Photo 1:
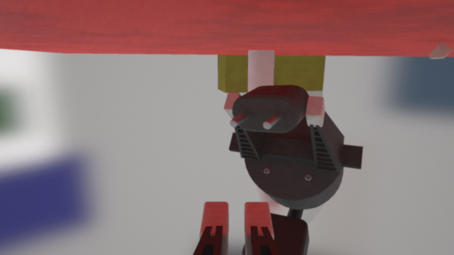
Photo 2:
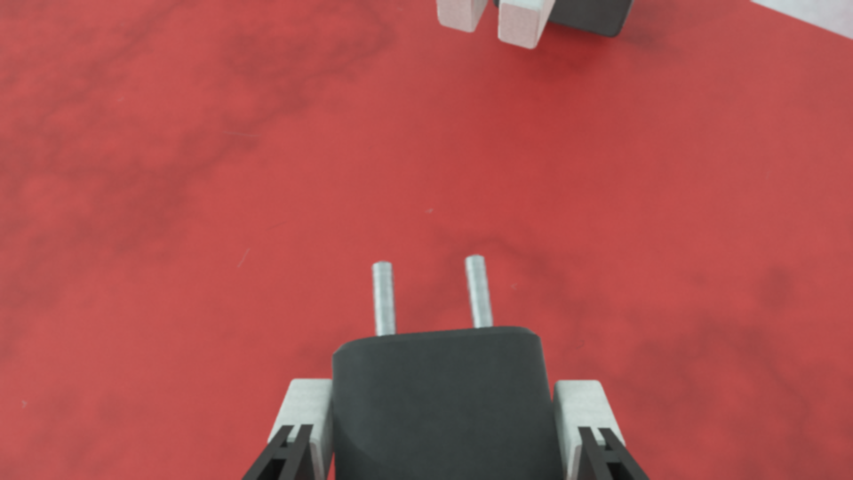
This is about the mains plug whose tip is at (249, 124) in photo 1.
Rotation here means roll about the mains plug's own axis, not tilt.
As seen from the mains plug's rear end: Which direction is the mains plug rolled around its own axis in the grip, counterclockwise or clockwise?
clockwise
